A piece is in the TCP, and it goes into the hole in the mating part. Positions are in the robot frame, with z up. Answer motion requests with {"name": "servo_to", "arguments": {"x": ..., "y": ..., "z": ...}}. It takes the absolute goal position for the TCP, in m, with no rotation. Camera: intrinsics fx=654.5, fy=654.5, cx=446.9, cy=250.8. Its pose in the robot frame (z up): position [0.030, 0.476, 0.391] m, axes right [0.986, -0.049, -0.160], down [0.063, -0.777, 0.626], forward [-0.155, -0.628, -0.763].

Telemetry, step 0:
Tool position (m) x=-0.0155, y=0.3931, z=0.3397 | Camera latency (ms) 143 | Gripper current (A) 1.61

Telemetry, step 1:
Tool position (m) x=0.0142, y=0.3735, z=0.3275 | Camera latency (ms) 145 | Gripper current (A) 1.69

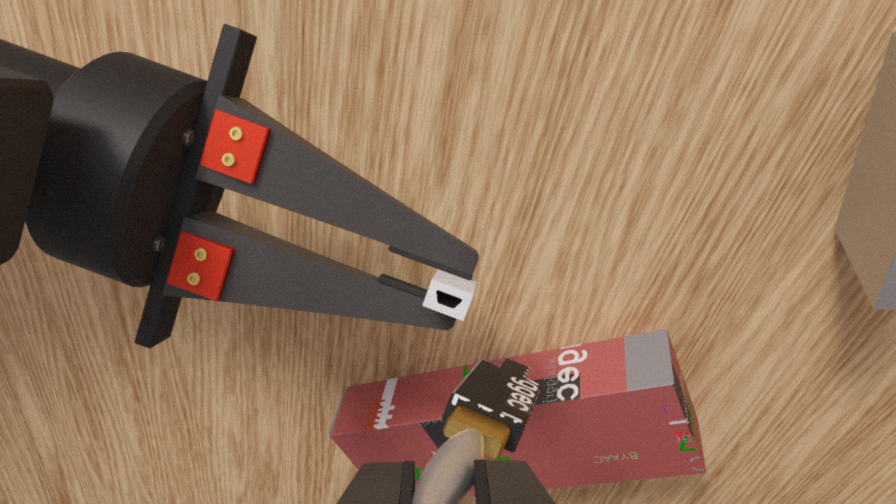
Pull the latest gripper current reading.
1.69 A
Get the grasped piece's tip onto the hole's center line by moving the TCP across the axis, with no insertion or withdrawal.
{"name": "servo_to", "arguments": {"x": -0.0063, "y": 0.3899, "z": 0.3196}}
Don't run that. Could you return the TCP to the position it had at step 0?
{"name": "servo_to", "arguments": {"x": -0.0155, "y": 0.3931, "z": 0.3397}}
